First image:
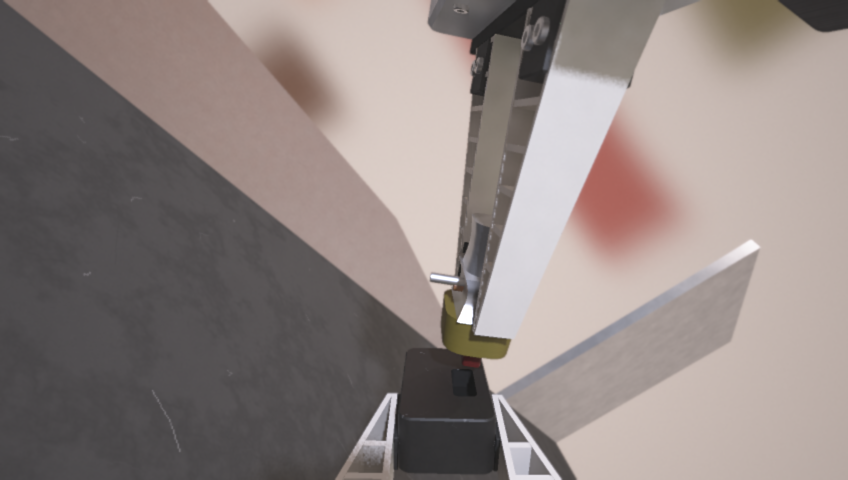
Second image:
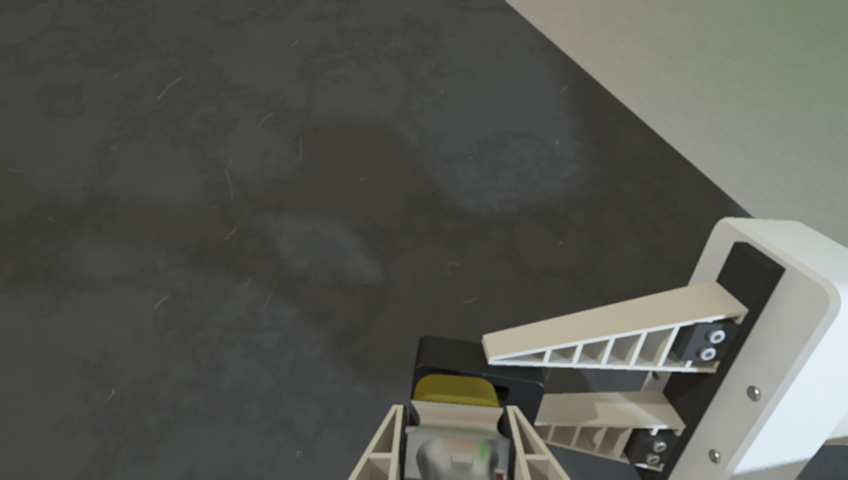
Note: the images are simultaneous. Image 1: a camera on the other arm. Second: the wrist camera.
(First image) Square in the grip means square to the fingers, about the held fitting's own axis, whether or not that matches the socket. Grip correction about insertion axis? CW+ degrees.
-5.2°
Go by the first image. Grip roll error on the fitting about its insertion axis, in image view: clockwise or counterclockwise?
clockwise
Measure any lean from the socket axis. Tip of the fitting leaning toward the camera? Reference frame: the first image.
No
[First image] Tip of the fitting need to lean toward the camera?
Yes
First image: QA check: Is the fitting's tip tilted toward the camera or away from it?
The tip is tilted 3.3° away from the camera.
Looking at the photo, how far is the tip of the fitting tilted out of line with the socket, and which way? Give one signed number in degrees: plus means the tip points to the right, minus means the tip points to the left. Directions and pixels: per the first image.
-9.4°
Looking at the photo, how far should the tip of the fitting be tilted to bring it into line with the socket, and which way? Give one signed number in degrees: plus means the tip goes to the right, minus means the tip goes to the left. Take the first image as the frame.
9.4°
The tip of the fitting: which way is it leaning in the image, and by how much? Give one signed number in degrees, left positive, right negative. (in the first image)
9.4°
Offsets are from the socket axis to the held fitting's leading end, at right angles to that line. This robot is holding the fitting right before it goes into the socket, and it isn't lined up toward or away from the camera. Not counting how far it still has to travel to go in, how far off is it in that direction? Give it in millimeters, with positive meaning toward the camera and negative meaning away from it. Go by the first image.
-11 mm
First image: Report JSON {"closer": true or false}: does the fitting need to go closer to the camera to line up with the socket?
{"closer": true}
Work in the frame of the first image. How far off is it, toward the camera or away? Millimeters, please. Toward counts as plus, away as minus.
-11 mm
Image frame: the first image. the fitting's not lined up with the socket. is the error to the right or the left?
to the right
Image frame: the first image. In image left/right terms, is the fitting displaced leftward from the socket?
No
